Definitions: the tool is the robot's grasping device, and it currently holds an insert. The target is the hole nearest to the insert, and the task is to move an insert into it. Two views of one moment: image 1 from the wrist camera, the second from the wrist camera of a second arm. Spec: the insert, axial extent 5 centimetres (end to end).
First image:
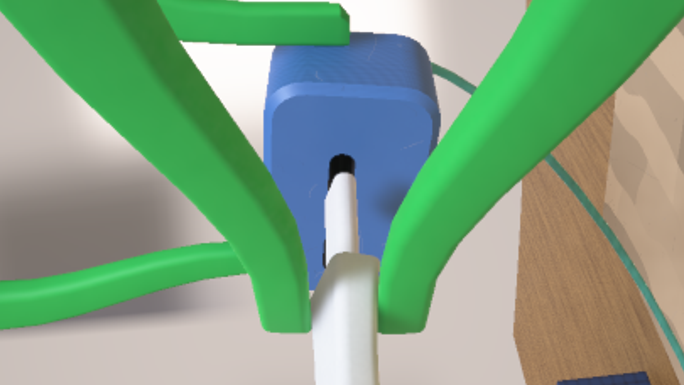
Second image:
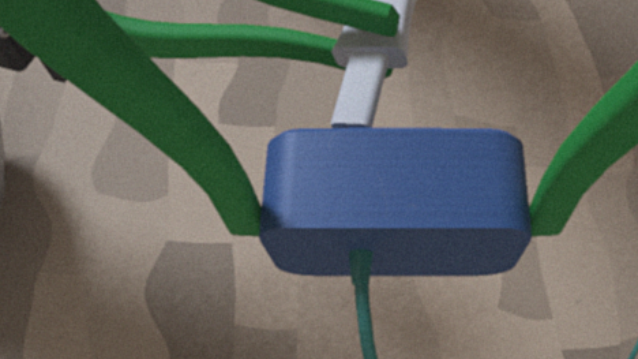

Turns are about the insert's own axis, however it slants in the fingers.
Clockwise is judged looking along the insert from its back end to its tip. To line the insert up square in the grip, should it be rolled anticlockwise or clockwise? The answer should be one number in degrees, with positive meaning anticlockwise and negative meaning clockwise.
16
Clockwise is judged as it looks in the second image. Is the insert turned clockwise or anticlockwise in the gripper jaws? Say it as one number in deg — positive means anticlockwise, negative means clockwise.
16
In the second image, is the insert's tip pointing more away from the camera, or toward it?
toward
